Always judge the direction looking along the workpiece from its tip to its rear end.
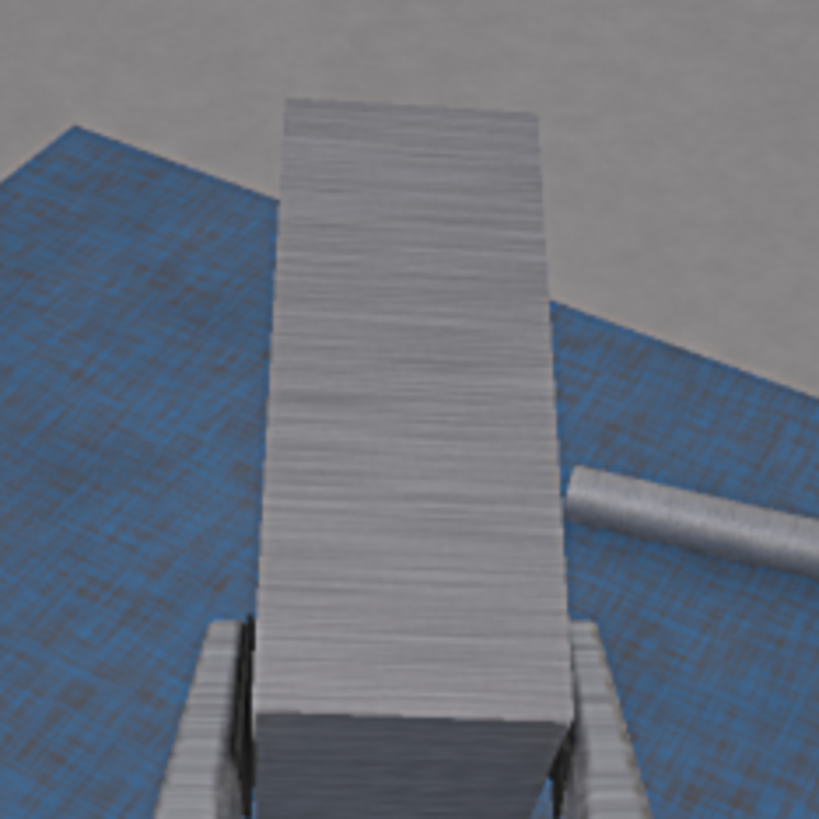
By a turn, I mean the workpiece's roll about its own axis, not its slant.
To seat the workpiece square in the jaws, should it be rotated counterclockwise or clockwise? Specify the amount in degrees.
4° clockwise
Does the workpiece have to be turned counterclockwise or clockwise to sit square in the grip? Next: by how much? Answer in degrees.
4° clockwise
